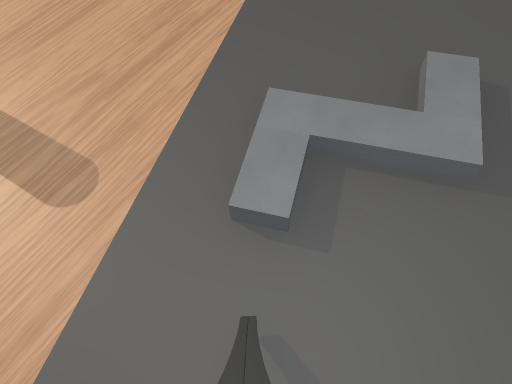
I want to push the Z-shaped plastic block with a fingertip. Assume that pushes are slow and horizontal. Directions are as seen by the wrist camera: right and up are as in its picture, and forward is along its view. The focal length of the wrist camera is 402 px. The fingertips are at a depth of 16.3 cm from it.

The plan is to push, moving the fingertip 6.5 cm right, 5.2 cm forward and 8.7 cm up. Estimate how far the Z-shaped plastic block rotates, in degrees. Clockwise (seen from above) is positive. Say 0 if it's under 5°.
0
